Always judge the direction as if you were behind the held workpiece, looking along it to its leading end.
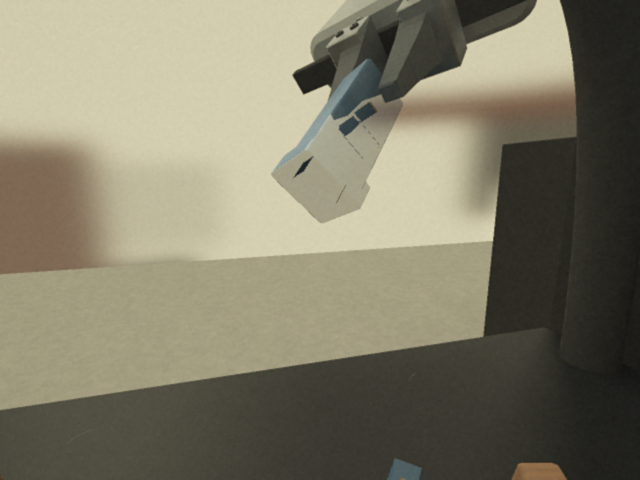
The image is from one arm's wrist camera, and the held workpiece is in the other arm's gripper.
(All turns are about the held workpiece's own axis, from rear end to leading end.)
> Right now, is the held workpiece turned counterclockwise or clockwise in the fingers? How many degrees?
14° clockwise
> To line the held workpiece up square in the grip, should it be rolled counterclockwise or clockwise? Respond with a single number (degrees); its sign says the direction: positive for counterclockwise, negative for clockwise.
14
